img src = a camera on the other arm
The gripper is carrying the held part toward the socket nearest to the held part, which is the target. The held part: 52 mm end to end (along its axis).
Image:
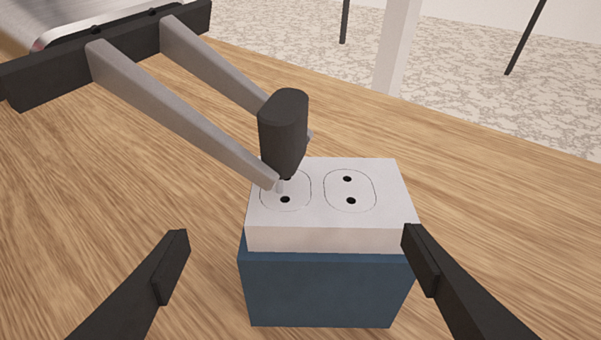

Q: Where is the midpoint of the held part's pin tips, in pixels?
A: (285, 180)
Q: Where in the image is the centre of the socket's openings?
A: (285, 188)
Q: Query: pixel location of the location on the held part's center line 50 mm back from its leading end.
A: (283, 106)
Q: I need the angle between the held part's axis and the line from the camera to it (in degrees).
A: 44°
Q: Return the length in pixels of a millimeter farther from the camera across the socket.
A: 1.1
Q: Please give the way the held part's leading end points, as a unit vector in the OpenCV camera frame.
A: [-0.02, 0.72, 0.70]
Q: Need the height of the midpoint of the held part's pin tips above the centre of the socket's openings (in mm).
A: 6.3 mm
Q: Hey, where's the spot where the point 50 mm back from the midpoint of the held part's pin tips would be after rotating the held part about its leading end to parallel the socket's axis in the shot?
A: (284, 102)
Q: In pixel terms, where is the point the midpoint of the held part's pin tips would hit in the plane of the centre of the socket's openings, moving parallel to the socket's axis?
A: (285, 188)
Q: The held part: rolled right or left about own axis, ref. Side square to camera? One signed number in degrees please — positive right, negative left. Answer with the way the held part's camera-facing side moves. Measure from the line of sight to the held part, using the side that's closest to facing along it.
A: -22
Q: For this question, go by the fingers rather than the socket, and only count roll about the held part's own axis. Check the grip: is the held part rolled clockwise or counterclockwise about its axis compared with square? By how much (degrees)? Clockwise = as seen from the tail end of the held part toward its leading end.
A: counterclockwise, 9°
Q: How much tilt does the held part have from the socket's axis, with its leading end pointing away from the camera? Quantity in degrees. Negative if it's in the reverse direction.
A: 4
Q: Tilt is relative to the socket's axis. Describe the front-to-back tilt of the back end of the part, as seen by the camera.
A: Leaning toward the camera
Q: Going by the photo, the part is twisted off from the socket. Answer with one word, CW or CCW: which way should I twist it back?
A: CCW
